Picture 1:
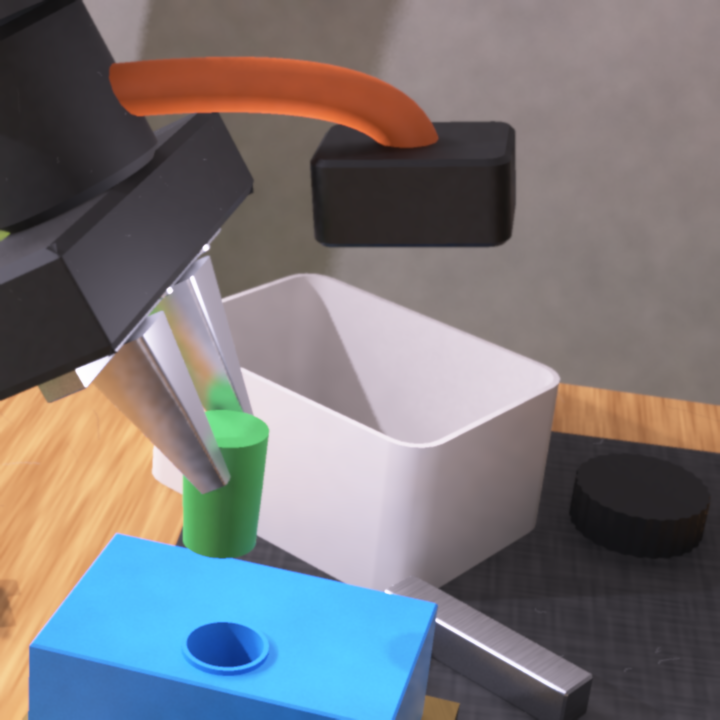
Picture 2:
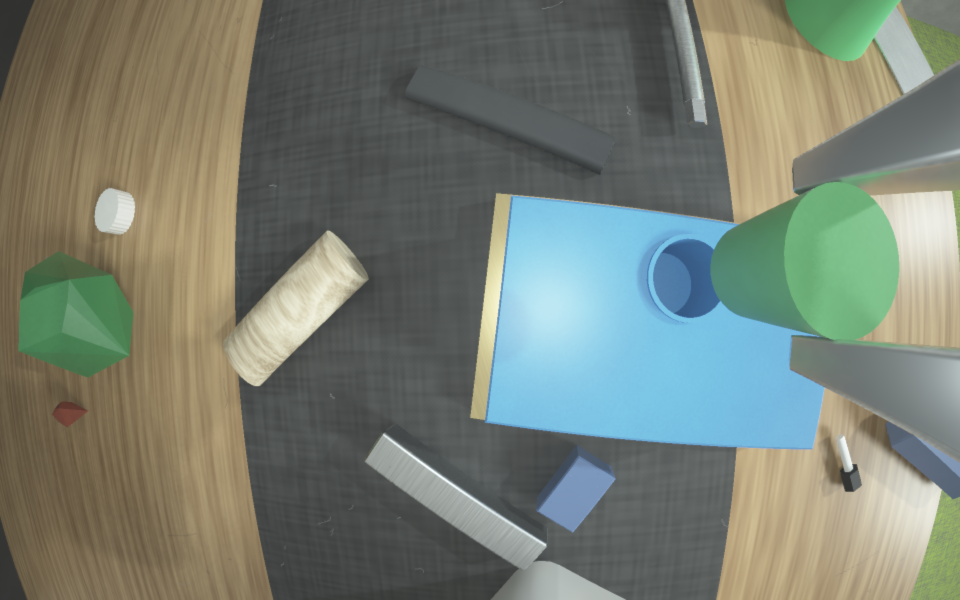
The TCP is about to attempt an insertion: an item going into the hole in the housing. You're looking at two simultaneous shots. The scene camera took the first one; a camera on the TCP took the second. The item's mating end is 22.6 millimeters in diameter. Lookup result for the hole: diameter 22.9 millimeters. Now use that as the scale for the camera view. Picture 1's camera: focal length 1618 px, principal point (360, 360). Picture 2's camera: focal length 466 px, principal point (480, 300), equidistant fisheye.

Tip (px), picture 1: (219, 540)
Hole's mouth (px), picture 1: (225, 644)
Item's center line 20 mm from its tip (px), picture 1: (223, 478)
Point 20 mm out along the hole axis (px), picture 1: (229, 587)
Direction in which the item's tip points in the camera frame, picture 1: [-0.09, 0.92, 0.39]
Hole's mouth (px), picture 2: (690, 278)
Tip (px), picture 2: (752, 270)
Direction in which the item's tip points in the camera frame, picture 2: [0.13, -0.02, 0.99]
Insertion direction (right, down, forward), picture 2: [0.15, 0.02, 0.99]
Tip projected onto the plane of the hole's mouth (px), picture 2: (703, 279)
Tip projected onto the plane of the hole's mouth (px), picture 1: (212, 641)
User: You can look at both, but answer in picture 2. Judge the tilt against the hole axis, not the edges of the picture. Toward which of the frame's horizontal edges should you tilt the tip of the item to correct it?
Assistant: Toward the bottom edge
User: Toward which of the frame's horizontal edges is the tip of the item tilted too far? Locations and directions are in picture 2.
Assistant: Toward the top edge
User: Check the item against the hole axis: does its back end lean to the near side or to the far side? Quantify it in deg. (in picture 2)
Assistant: 0°
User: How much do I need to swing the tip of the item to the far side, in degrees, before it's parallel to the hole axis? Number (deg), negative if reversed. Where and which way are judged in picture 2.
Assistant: 0
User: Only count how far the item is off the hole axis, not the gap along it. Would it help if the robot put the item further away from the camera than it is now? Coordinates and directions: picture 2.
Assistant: No
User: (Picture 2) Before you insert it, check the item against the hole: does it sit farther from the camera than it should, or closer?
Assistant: Farther
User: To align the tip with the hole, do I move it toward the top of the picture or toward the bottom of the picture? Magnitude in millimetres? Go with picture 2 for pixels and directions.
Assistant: Up, 1 mm
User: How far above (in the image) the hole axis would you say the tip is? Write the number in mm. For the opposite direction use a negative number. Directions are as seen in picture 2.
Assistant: -1
